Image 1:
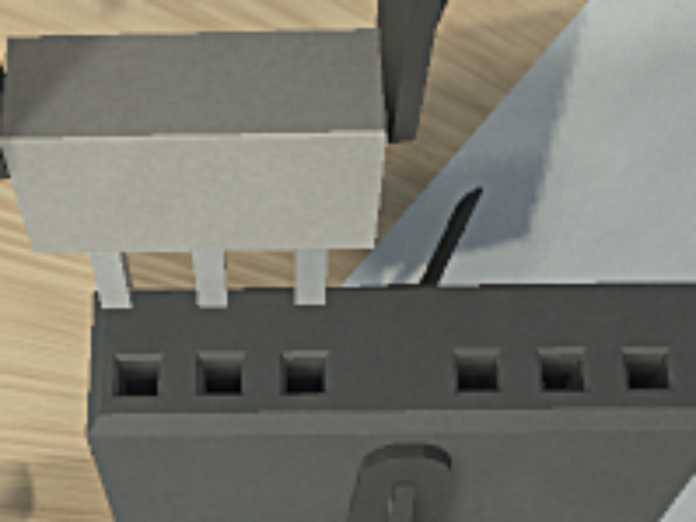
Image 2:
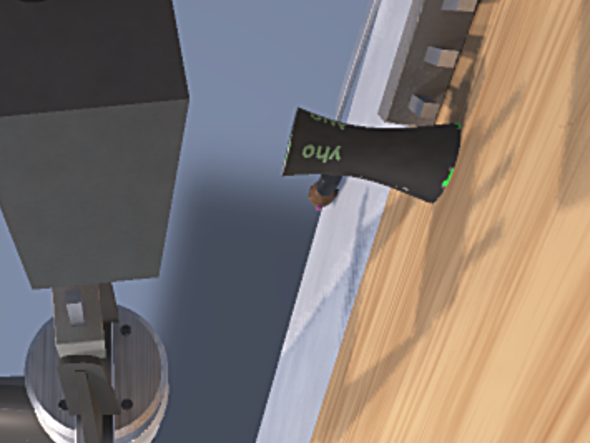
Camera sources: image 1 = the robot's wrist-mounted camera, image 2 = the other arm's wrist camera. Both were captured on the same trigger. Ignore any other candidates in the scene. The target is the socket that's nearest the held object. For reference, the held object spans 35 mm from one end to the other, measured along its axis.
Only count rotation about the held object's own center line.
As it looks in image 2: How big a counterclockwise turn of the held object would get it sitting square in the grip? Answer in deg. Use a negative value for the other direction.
-5

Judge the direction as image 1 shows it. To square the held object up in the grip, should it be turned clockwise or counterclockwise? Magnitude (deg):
counterclockwise, 5°

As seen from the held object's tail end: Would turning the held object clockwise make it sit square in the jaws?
no

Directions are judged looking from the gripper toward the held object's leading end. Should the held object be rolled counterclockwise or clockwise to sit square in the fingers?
counterclockwise
